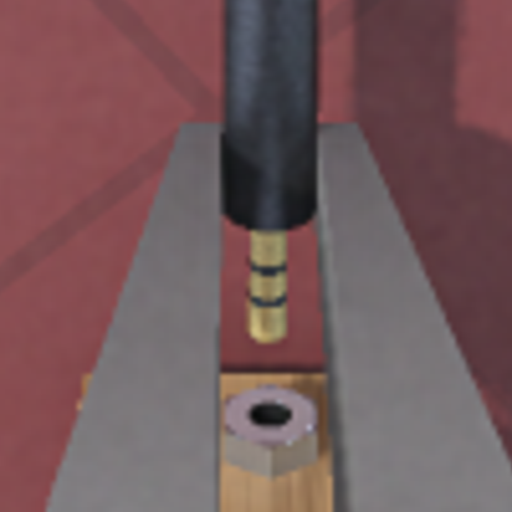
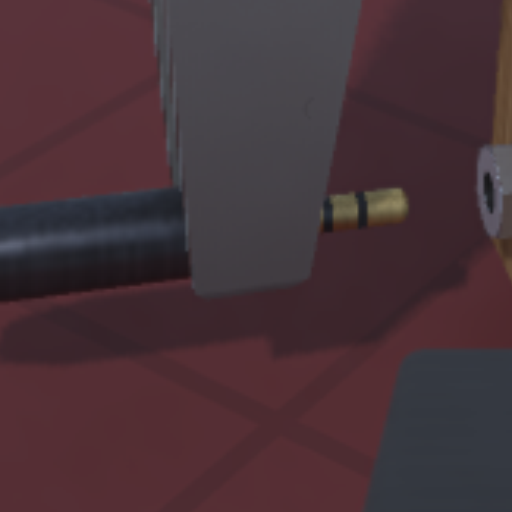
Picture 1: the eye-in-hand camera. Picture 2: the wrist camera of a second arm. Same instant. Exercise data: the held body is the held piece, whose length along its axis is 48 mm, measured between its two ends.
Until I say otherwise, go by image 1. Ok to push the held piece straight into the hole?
Yes. It's lined up and straight, so slide it straight in.
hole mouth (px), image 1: (270, 415)
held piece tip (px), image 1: (267, 335)
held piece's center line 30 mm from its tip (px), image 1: (270, 52)
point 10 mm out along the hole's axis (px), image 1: (270, 326)
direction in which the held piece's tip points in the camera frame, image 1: [0.00, 0.94, 0.34]
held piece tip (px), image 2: (404, 205)
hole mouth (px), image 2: (489, 192)
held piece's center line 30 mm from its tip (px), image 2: (100, 242)
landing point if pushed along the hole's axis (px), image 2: (490, 193)
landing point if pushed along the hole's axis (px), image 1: (266, 415)
